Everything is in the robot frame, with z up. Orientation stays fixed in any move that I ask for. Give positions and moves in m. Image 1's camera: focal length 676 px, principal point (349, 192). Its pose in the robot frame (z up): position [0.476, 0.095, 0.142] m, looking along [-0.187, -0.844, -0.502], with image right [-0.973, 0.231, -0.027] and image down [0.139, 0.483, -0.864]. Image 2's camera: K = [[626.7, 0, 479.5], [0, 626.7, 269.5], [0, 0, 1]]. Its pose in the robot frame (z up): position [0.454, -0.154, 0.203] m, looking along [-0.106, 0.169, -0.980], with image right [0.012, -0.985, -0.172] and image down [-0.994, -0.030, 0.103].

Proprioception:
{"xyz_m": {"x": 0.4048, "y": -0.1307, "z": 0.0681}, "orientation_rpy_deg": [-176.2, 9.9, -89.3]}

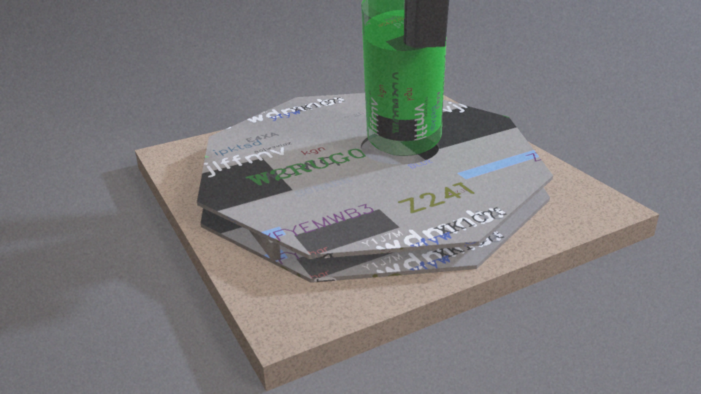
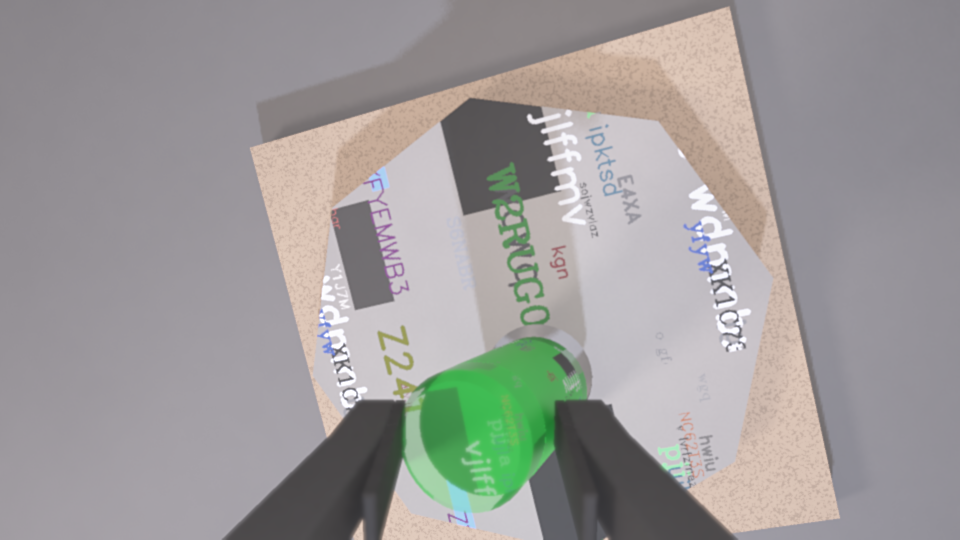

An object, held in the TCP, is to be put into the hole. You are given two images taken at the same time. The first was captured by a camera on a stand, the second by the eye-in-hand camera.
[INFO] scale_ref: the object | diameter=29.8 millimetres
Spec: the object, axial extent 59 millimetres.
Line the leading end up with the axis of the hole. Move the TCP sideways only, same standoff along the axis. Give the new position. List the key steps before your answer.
Now at {"x": 0.4048, "y": -0.1307, "z": 0.0681}
Move by {"x": 0.0018, "y": 0.0002, "z": 0.0000}
x: 0.4048 + 0.0018 = 0.4066
y: -0.1307 + 0.0002 = -0.1305
z: 0.0681 + 0.0000 = 0.0681
Answer: {"x": 0.4066, "y": -0.1305, "z": 0.0681}
